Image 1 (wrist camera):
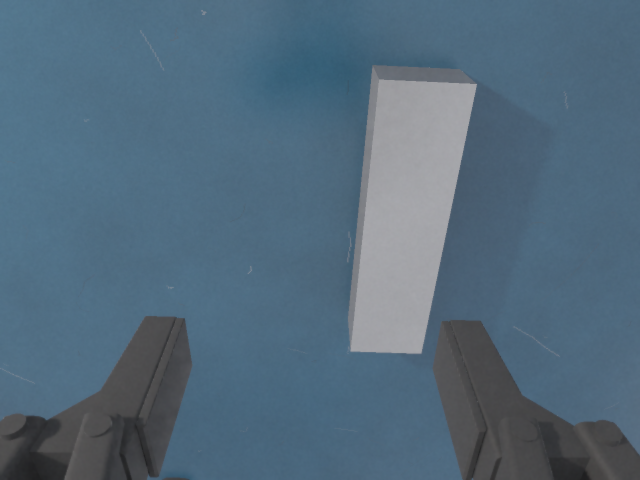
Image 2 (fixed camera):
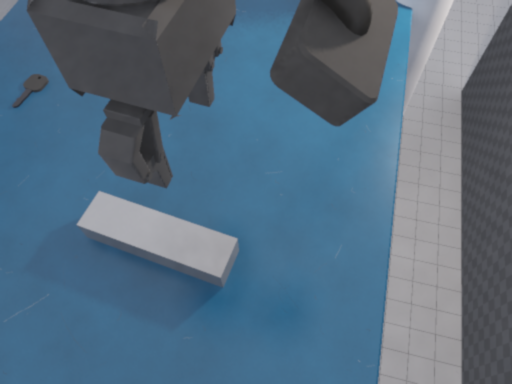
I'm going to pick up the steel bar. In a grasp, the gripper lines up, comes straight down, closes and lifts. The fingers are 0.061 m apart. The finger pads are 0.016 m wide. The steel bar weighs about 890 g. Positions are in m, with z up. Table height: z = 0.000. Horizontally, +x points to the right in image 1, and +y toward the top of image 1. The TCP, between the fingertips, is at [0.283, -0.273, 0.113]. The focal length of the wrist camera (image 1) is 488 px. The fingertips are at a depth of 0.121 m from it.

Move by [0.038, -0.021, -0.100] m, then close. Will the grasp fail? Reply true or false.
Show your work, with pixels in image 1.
Open fingertips: [332, 220] and [469, 222]
Their height above the table: 0.013 m
Way in: clear.
The fingers overlap it by 0.012 m from their tips.
Width at the pads: 0.035 m
Once gripped, the pads press on it head-on.
Weight: about 890 g
Center of mass: [399, 224], 0.002 m horizontally from the middle of where it's gripped
The pads can hold that.
Answer: false
